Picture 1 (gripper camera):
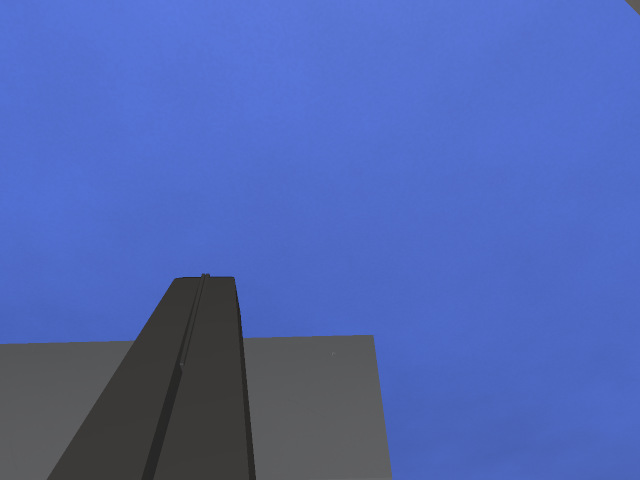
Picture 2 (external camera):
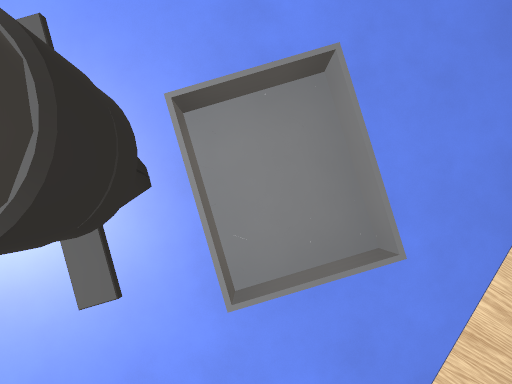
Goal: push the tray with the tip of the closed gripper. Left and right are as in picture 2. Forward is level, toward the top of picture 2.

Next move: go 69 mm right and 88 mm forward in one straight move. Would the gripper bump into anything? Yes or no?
Yes
